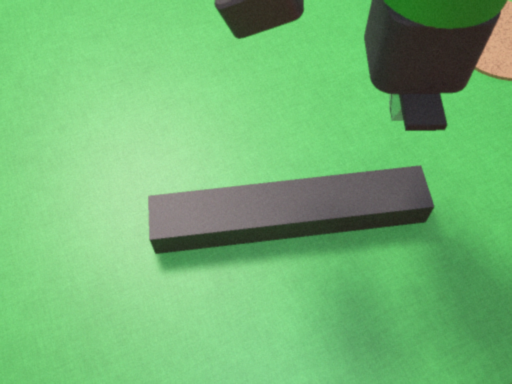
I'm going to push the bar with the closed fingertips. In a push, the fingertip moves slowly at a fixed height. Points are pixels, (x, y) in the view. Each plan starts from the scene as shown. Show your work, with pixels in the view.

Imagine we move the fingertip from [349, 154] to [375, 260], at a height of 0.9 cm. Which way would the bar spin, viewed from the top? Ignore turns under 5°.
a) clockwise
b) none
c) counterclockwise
Center of mass: [289, 209]
Looking along the push, its line passes 5.6 cm left of the center of mass.
Pushing on the left turns it clockwise.
Answer: a

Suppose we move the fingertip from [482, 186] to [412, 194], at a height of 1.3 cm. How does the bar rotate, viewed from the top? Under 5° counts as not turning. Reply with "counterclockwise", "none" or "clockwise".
Center of mass: [289, 209]
The line of the push goes through the center of mass.
That leaves almost no lever to turn it.
Answer: none
